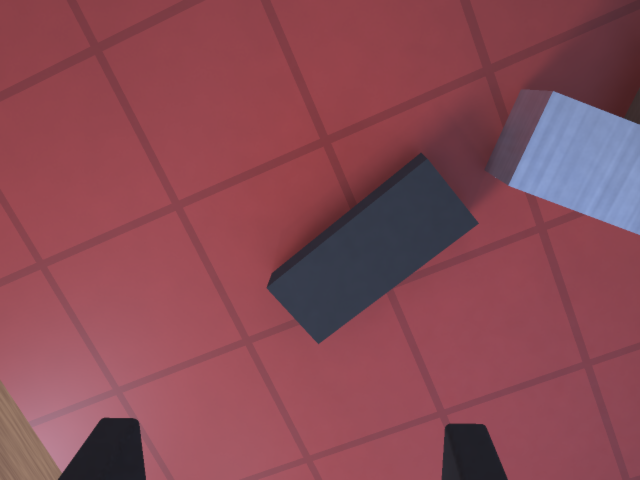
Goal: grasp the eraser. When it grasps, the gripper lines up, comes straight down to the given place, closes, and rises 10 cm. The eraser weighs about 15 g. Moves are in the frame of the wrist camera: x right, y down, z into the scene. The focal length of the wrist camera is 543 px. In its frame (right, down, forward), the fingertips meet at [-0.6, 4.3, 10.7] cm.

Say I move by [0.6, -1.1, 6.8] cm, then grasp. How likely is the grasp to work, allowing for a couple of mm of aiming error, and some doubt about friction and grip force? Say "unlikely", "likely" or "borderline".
unlikely

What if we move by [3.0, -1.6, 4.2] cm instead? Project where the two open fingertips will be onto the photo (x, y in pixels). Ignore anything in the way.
[302, 337] and [518, 339]

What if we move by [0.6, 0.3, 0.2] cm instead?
[179, 462] and [471, 468]

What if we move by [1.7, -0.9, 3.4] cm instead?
[250, 370] and [477, 372]
